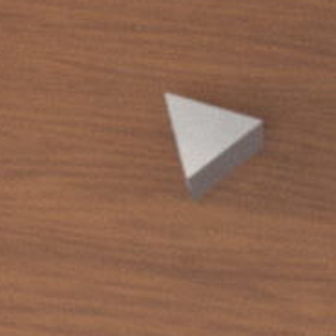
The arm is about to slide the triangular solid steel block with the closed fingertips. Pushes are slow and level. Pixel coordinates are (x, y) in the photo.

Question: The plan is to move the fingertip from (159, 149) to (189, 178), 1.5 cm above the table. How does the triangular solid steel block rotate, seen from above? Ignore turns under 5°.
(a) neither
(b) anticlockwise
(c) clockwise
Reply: b
